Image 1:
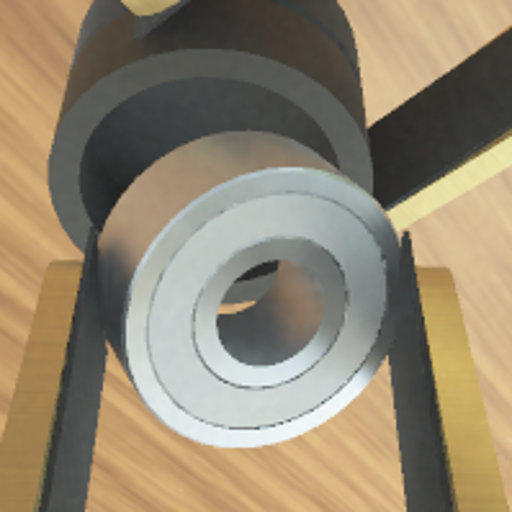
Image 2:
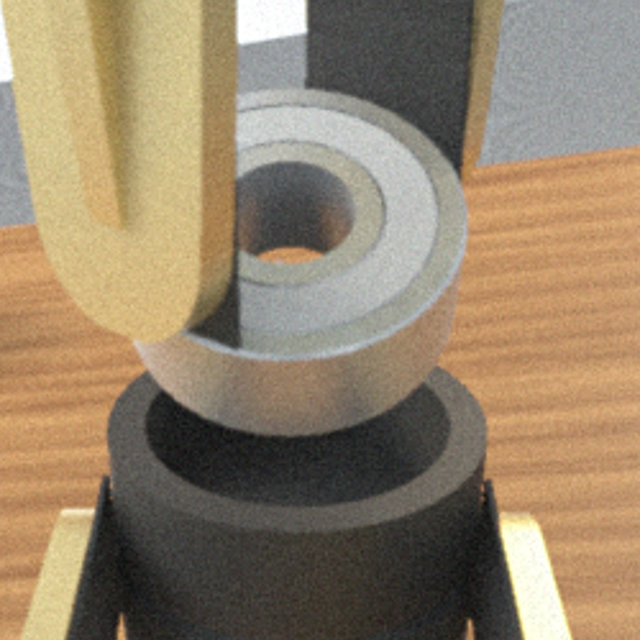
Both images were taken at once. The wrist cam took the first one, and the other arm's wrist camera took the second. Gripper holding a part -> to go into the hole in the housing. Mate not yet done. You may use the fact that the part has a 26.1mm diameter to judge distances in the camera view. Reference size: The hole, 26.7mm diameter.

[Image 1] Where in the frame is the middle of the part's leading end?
(229, 265)
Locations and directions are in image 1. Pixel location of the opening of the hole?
(209, 187)
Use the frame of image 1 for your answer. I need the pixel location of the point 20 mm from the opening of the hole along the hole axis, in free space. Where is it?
(201, 328)
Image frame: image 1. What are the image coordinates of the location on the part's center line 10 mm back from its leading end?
(271, 313)
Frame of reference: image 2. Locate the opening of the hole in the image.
(297, 418)
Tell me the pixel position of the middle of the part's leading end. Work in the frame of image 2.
(291, 295)
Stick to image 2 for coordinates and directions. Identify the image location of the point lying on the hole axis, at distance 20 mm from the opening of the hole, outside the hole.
(299, 201)
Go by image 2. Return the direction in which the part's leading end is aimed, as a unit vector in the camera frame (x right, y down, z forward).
[0.02, 0.55, 0.84]
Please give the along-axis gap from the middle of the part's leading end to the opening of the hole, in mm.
13.0
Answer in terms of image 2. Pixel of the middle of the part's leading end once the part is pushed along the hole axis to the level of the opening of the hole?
(290, 433)
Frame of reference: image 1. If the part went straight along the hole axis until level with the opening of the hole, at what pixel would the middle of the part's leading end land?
(232, 178)
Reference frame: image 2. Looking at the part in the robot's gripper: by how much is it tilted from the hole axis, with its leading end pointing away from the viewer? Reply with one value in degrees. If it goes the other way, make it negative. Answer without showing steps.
27
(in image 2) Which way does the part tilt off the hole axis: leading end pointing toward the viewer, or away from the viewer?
away
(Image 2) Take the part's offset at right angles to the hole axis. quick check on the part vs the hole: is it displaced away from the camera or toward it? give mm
toward the camera, 2.5 mm
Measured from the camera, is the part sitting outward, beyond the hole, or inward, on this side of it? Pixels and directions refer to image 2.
Inward
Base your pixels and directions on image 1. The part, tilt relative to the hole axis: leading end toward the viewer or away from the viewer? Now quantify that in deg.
18° away
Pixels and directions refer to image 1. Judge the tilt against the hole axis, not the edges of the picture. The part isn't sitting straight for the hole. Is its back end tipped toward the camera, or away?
Toward
